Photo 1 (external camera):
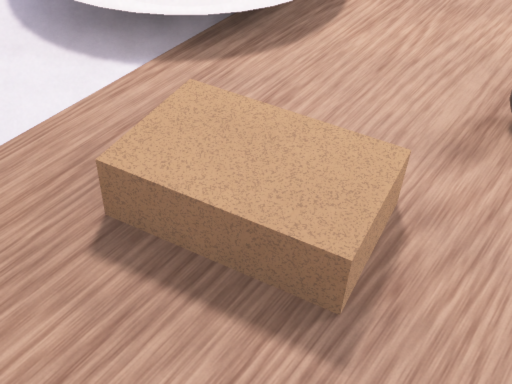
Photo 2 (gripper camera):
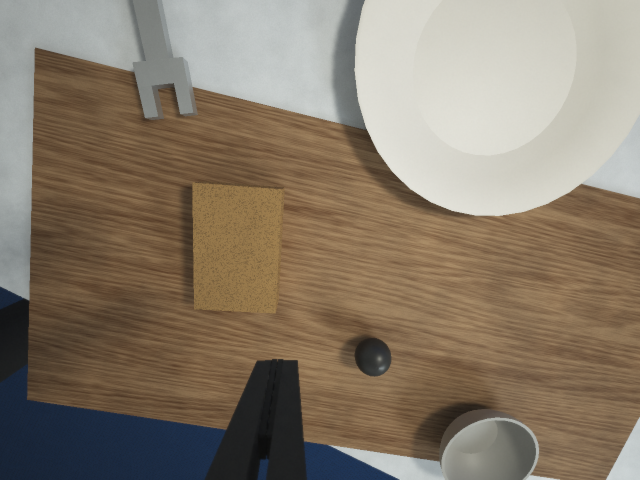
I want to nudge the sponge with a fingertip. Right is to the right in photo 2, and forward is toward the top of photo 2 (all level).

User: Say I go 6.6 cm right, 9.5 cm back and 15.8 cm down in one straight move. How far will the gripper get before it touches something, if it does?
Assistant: About 18.5 cm
